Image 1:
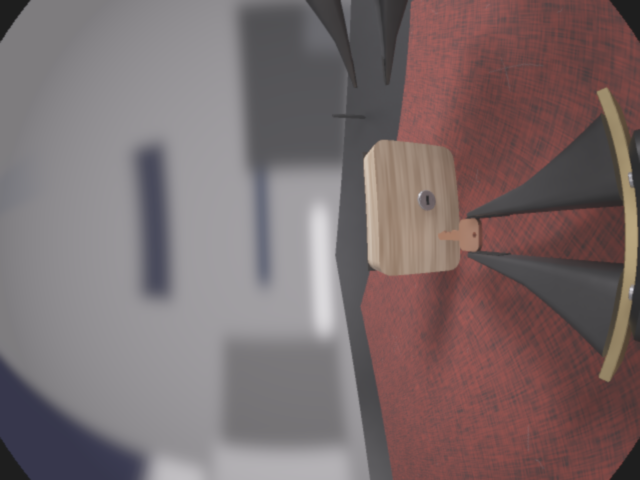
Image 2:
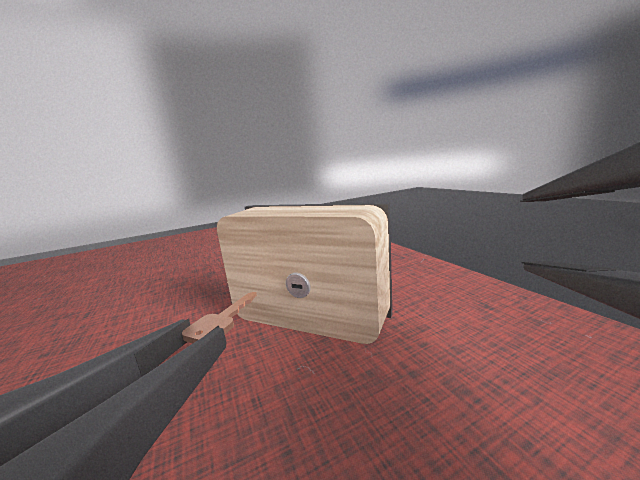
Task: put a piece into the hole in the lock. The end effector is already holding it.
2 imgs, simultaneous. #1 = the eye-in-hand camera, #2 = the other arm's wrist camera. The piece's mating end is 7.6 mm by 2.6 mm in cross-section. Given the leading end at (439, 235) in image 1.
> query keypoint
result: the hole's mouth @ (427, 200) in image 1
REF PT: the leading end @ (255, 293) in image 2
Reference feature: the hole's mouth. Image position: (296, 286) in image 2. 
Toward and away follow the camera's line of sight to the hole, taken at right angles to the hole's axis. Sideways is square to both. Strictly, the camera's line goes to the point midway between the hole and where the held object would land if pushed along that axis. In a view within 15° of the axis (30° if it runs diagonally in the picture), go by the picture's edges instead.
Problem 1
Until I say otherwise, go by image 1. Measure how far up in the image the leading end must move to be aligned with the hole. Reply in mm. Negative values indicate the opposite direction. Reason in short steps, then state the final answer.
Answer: Leading end at (439, 235), hole at (427, 200)
Gap along the axis ≈ 6.4 mm
Pushed straight in, it lands at (435, 235)
Its miss has a component of 35.7 px down in the image
Scale that way ≈ 1.19 px/mm
Offset = 35.7 / 1.19 = 30.0 mm
Answer: 30.0

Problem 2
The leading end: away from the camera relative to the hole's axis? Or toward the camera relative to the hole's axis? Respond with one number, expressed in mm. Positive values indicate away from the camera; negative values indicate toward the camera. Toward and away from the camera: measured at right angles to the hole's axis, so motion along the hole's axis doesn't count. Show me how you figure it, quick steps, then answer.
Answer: Image 1: leading end at (439, 235), hole at (427, 200)
Image 2: leading end at (255, 293), hole at (296, 286)
Let g be the gap along the axis, d the offset away from image 1's camera, and s the offset downward in image 1
s ≈ 29.9 mm
In image 1 it looks 1.9 mm out along the axis: 0.52 g + 0.84 d - 0.12 s = 1.9
In image 2 it looks -15.1 mm across the axis (down is positive): 0.82 d - 0.57 s = -15.1
Solving: g = 6.7 mm, d = 2.4 mm
Answer: 2.4

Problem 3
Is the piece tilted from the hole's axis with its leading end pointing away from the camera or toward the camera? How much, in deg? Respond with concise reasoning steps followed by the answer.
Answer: If it were straight, the piece would be seen about 33° from end-on
It's seen about 33° from end-on
Its rear end leans 33 - 33 = 0°
Answer: 0°
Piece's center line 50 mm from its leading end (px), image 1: (479, 234)
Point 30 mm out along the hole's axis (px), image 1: (447, 194)
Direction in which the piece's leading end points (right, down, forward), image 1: [-0.07, -0.02, 1.00]
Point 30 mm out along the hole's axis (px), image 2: (270, 310)
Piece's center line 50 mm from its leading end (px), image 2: (194, 339)
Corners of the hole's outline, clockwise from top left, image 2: (291, 283), (302, 284), (302, 289), (291, 287)
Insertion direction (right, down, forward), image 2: [0.41, -0.30, 0.86]
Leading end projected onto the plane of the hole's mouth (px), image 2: (260, 289)
